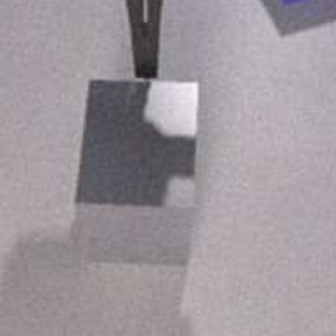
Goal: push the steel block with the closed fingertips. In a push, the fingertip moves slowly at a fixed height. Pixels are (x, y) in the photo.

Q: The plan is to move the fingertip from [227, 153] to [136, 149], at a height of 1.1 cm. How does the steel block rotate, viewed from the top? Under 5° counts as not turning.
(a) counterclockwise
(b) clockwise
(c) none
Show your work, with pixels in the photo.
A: In the photo, it goes mostly left.
The center of mass is at [140, 175]. Projected to the push's height, it's at [141, 196].
The push's line passes above the center of mass.
Pushing left, above the center of mass, turns it counterclockwise.
Answer: a
